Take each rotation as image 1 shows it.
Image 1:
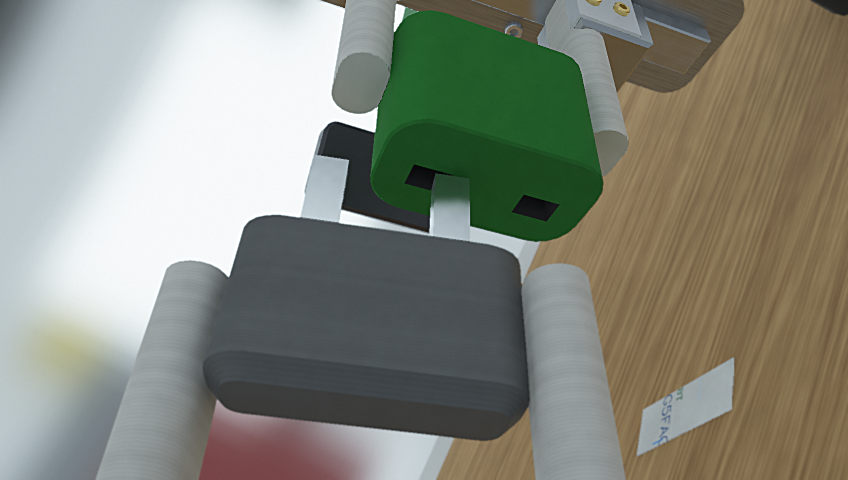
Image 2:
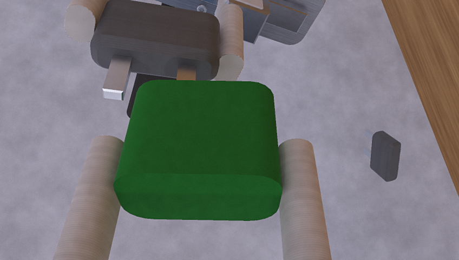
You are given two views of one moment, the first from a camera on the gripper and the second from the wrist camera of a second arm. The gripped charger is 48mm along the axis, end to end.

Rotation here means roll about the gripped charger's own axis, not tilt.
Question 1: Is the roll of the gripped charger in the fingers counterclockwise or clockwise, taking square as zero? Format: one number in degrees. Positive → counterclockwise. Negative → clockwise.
-10

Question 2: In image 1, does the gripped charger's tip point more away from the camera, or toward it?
away

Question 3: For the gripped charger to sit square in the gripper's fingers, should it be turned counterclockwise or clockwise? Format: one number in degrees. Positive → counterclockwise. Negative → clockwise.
+10
